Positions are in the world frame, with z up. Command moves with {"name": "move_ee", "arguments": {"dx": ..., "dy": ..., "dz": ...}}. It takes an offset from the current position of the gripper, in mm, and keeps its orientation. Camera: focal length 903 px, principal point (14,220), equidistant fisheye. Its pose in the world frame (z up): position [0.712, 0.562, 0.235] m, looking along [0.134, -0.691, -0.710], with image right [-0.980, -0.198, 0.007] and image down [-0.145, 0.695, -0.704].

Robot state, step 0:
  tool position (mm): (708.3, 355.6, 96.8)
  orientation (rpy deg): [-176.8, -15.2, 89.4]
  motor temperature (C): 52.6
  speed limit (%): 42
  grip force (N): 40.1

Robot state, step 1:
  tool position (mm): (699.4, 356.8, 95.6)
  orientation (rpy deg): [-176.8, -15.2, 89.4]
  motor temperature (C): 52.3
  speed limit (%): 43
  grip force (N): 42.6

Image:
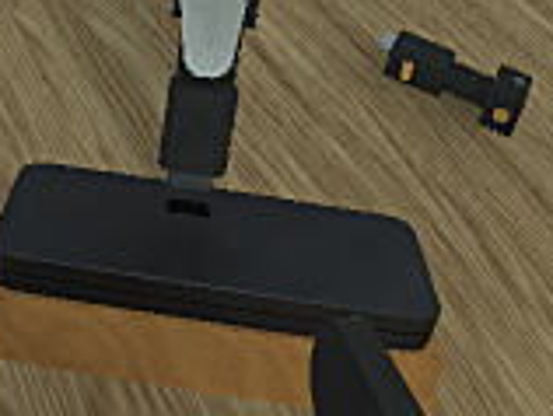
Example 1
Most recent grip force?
42.6 N
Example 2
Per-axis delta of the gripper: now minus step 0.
(-8.9, 1.2, -1.2)
